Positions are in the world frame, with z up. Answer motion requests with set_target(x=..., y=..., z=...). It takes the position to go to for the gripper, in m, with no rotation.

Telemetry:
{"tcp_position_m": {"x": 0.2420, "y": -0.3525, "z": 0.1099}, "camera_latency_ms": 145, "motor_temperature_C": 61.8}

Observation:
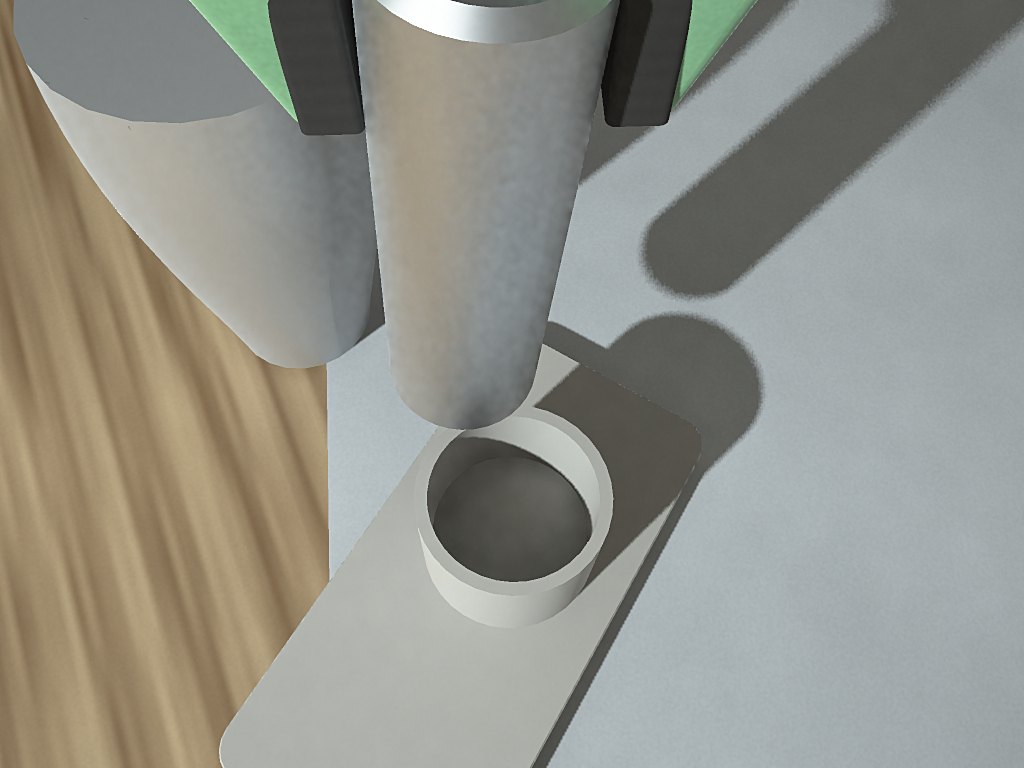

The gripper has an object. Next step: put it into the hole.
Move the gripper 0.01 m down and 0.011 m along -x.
set_target(x=0.2310, y=-0.3525, z=0.0999)
